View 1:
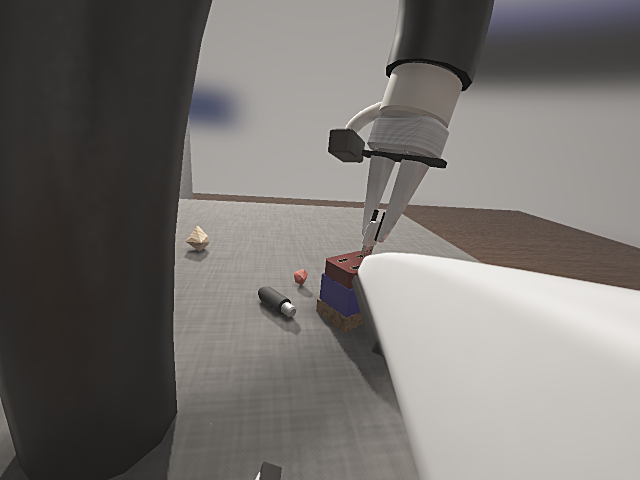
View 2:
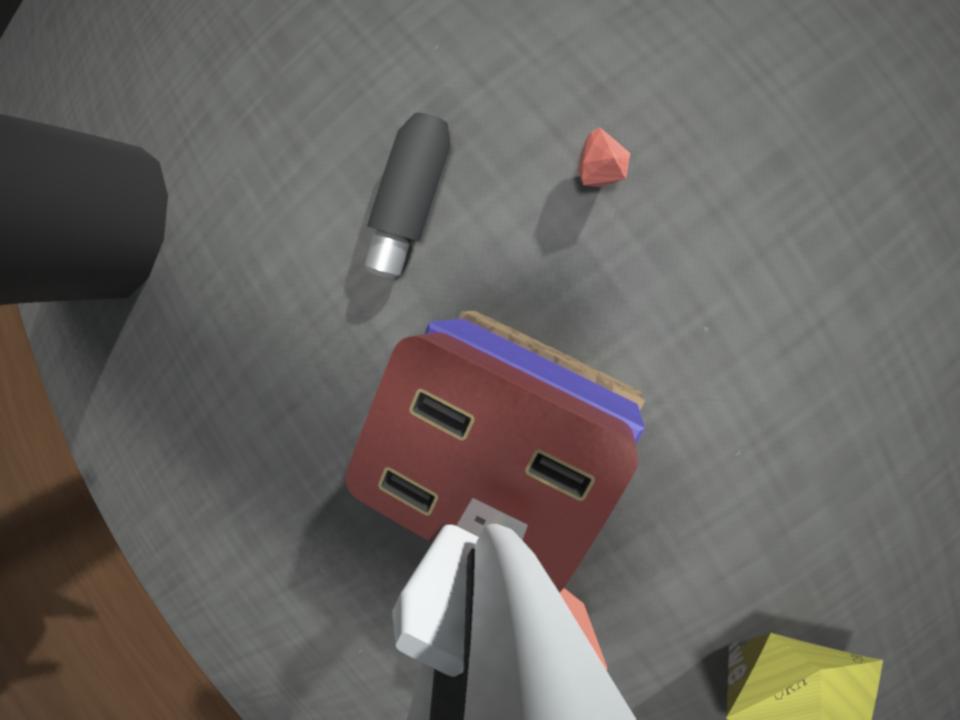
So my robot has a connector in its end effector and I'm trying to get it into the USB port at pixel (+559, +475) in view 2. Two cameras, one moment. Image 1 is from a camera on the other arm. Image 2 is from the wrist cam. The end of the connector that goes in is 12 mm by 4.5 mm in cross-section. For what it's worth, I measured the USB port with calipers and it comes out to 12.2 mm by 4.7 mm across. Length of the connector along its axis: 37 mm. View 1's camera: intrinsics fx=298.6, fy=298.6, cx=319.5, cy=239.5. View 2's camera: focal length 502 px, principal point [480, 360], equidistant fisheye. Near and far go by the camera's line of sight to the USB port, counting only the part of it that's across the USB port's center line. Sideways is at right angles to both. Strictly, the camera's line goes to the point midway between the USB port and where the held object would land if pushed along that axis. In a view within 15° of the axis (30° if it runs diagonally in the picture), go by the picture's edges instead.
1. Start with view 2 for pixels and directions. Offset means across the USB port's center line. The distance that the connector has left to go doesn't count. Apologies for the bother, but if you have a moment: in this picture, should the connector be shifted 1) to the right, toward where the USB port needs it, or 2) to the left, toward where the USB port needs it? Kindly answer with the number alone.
1
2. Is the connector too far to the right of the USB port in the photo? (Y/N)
N
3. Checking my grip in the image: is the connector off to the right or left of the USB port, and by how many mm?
Left, 8.1 mm
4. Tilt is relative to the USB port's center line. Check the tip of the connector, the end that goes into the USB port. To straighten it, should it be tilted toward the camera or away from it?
Away from it
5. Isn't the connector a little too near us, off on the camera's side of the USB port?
No
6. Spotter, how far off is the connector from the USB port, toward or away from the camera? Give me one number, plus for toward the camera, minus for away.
-11.1 mm
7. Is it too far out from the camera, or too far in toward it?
Too far out from the camera, 11.1 mm.
